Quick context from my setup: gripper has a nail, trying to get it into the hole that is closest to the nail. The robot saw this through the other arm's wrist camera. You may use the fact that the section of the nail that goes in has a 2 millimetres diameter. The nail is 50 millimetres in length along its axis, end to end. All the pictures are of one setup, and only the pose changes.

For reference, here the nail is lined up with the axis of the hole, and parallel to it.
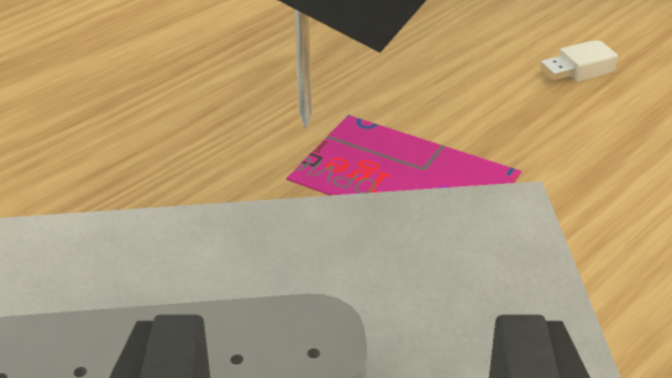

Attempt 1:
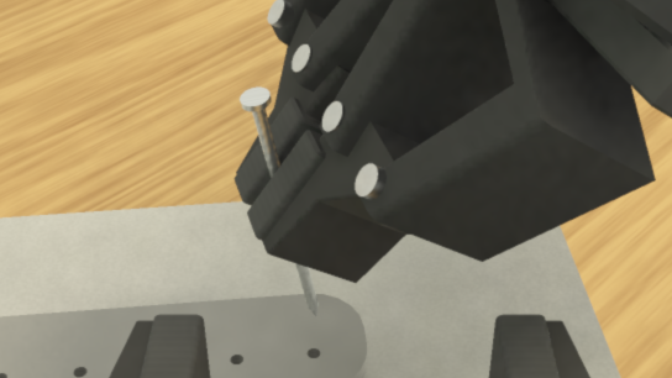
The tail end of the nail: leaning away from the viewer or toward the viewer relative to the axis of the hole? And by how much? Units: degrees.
Toward, 4°
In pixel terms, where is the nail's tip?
(316, 315)
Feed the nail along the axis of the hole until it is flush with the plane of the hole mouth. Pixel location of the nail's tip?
(316, 342)
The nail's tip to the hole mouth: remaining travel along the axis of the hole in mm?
7.0 mm
